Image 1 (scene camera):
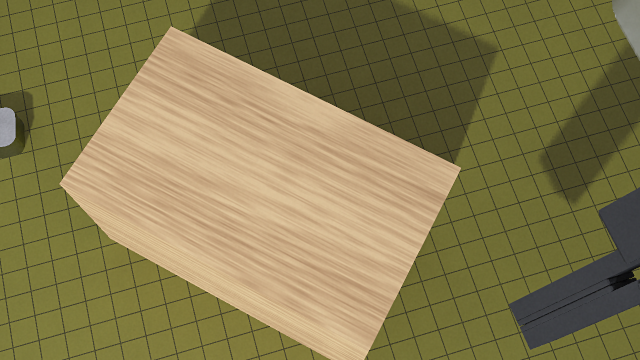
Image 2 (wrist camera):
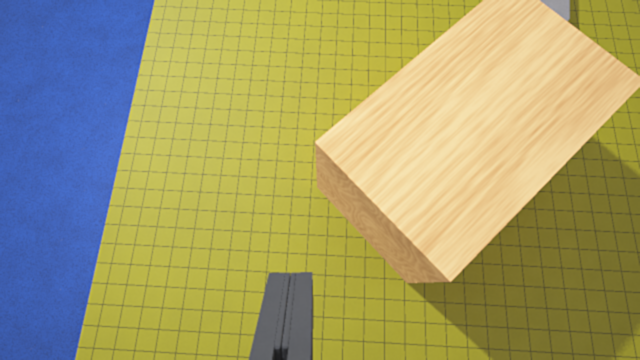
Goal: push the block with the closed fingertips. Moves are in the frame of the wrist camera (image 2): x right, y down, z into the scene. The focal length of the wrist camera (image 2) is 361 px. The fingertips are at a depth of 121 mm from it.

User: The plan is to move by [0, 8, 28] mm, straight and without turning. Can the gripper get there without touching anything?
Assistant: Yes.

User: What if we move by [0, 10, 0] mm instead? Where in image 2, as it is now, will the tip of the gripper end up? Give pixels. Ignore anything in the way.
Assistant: [291, 321]

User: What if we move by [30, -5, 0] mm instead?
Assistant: [382, 274]
